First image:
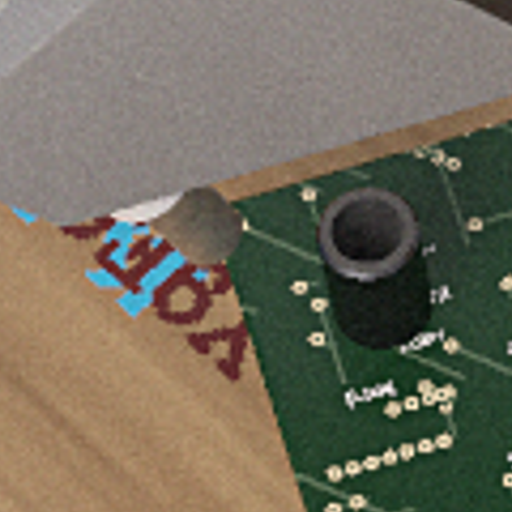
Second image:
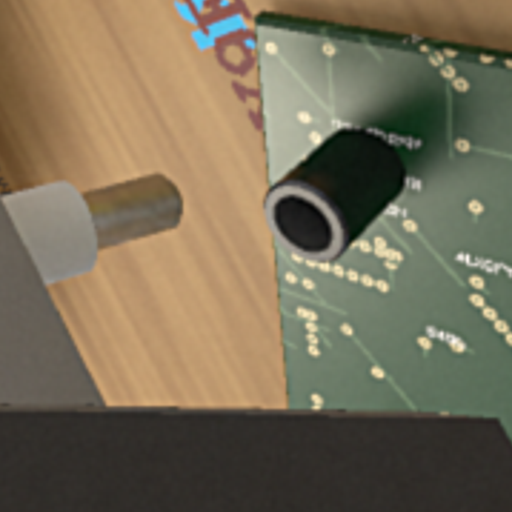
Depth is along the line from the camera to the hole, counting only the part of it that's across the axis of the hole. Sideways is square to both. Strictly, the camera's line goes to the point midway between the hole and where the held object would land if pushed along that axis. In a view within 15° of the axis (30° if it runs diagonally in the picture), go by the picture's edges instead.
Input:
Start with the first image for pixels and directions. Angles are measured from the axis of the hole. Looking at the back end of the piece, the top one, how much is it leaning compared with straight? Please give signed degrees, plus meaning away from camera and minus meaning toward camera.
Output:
+5°
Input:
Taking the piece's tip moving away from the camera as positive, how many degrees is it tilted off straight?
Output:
-5°
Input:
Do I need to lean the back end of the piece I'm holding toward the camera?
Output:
Yes.
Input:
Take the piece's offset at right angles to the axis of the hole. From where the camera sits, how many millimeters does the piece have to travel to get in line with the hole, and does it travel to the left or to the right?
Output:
12 mm, to the right
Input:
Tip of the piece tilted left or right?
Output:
Right
